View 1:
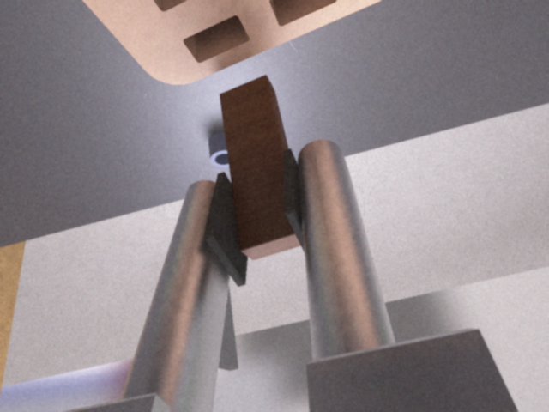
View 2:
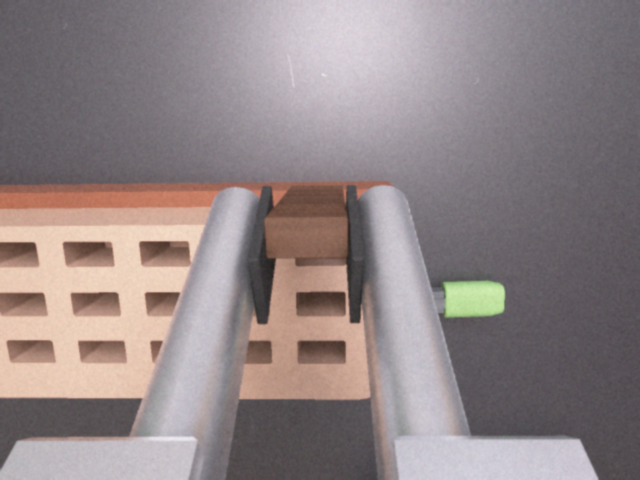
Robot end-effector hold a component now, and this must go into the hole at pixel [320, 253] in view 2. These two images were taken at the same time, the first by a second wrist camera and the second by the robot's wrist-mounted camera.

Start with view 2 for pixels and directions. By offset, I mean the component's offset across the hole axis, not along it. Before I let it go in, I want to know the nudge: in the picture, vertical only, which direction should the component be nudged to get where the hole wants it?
Down
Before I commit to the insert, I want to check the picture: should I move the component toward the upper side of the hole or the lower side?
Move it toward the lower side in the picture.
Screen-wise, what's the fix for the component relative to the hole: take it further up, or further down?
Take it further down on the screen.
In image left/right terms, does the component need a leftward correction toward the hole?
No
